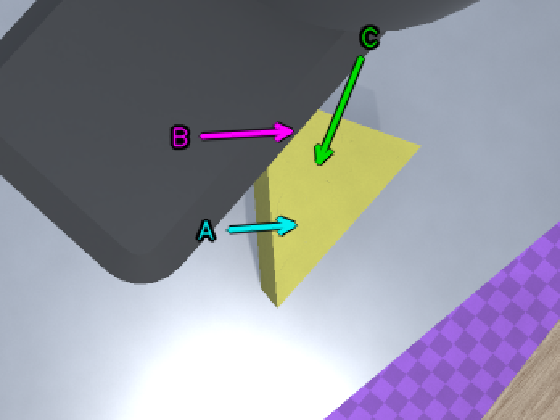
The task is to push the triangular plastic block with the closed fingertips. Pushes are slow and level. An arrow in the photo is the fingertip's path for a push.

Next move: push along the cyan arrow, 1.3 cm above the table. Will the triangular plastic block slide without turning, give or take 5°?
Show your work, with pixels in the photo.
The push goes from [230, 229] to [292, 224].
In the photo, it goes mostly right.
The center of mass is at [308, 180].
The push's line passes below the center of mass.
Pushing right, below the center of mass, turns it counterclockwise.
Answer: No
